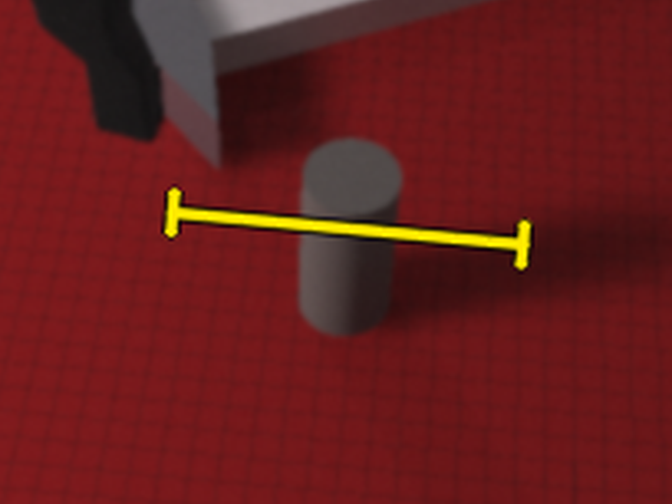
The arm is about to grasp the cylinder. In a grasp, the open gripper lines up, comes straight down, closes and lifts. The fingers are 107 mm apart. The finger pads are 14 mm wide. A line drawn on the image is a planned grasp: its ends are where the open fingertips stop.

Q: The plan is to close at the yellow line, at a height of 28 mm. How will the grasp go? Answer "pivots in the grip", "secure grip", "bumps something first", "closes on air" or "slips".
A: secure grip
